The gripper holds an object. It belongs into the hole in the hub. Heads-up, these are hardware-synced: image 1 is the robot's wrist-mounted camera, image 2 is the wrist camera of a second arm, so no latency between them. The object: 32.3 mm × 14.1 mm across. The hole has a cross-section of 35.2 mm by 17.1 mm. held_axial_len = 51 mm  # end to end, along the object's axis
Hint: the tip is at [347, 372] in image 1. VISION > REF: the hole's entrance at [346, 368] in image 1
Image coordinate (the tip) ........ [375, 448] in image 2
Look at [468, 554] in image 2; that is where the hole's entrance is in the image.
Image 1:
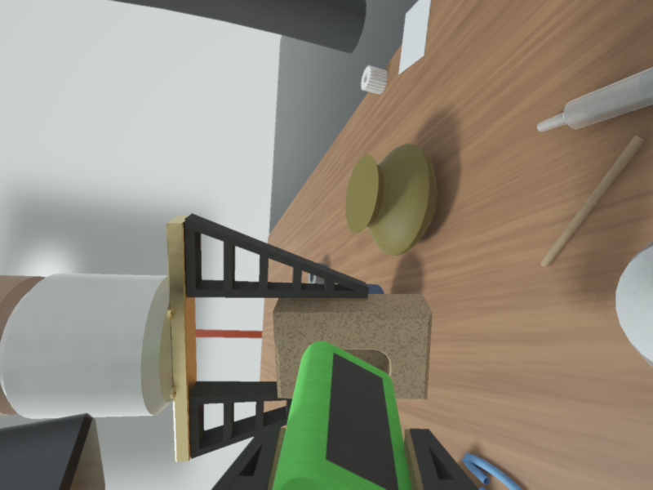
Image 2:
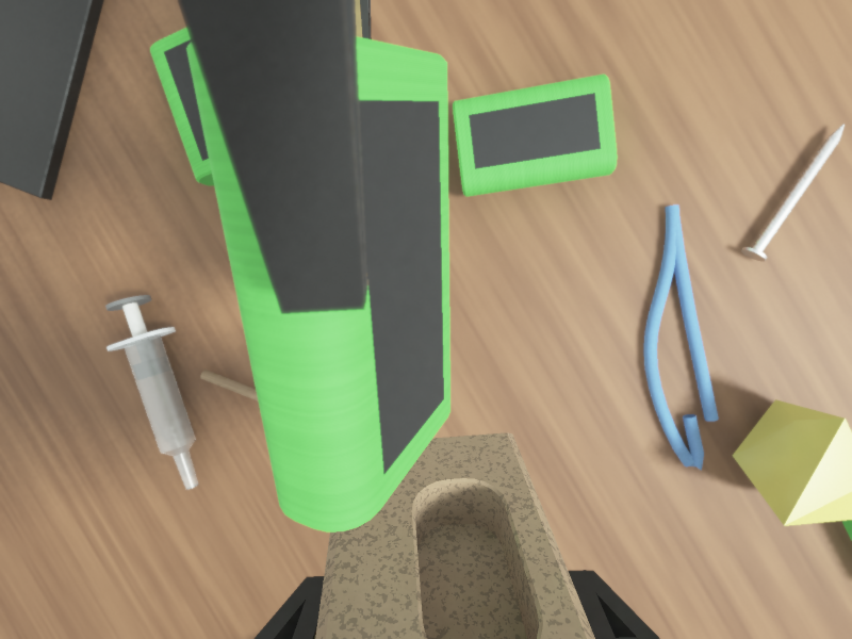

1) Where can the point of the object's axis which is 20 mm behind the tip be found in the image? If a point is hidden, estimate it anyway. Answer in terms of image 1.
[346, 414]

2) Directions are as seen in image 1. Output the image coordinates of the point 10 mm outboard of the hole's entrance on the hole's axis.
[347, 384]

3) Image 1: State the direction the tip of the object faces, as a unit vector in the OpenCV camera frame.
[0.06, -0.26, 0.96]

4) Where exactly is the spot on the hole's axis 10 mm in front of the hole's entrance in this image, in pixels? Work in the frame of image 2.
[469, 508]

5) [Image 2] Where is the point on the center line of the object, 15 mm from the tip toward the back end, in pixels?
[367, 359]

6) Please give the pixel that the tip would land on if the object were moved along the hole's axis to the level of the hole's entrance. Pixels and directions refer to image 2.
[385, 561]

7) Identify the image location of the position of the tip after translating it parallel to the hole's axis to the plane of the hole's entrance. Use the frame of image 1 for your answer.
[346, 338]

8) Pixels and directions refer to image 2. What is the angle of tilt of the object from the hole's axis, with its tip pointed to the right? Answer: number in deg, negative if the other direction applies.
0

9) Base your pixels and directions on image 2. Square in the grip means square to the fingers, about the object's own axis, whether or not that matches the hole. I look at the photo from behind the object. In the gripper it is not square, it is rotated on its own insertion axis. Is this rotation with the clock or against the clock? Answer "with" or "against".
with

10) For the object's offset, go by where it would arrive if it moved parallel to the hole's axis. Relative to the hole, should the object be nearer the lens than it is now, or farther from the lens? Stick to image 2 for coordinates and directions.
Farther

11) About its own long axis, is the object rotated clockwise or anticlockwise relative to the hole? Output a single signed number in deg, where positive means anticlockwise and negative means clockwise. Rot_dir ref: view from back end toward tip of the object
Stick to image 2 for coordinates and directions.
-30

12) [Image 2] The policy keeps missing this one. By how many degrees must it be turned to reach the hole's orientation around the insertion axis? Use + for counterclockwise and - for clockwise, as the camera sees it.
30°

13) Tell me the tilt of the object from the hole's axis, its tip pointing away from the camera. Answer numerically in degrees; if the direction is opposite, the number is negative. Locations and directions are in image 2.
1

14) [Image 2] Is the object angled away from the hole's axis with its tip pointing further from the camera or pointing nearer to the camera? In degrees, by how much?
1° further
